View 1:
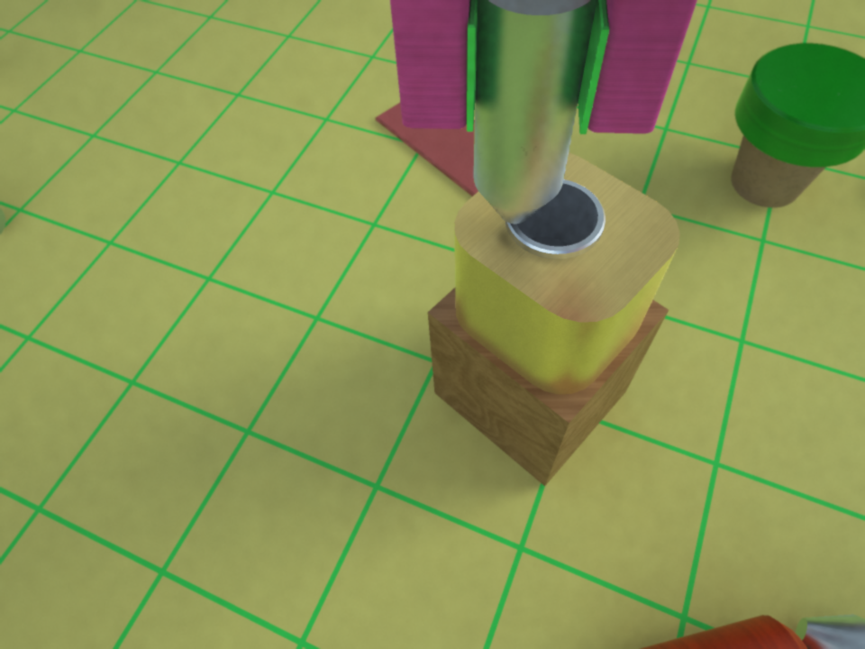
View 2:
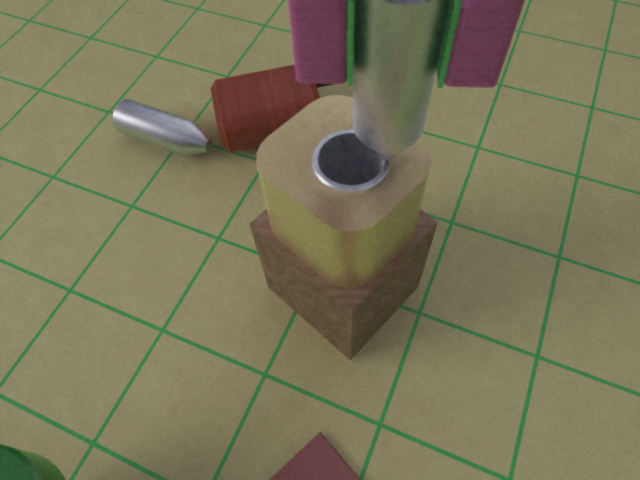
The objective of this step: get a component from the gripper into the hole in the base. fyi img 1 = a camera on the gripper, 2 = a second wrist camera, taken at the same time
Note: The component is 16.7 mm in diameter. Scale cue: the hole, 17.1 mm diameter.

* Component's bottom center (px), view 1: [514, 212]
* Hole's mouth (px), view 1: [555, 213]
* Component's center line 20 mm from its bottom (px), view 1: [522, 134]
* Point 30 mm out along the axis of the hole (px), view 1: [579, 89]
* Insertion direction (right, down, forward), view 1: [0.04, 0.52, 0.86]
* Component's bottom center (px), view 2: [384, 150]
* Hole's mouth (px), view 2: [351, 158]
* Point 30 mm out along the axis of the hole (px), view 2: [353, 62]
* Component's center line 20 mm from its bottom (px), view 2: [391, 91]
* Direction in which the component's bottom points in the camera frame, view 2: [0.04, 0.49, 0.87]
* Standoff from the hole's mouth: 1.5 mm
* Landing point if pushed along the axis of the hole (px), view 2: [384, 154]
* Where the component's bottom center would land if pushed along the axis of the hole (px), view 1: [513, 217]

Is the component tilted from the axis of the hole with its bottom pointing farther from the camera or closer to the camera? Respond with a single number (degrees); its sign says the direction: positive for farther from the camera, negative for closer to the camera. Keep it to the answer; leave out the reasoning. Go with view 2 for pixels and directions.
1

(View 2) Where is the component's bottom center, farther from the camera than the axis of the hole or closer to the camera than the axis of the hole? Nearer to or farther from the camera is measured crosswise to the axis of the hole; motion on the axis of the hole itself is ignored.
Farther

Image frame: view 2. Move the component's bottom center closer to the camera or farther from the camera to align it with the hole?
Closer

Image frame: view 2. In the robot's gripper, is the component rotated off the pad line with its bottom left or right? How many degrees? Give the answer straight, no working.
0 deg
